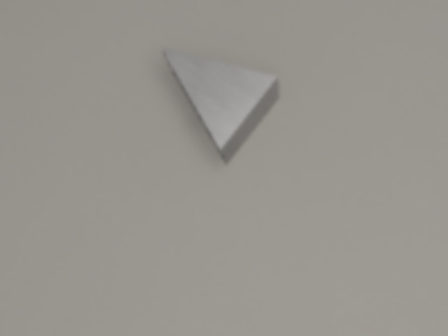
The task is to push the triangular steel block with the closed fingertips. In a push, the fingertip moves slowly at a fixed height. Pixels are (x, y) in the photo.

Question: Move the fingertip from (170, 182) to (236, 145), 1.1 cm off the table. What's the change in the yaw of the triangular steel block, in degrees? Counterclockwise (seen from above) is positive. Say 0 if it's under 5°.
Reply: 25
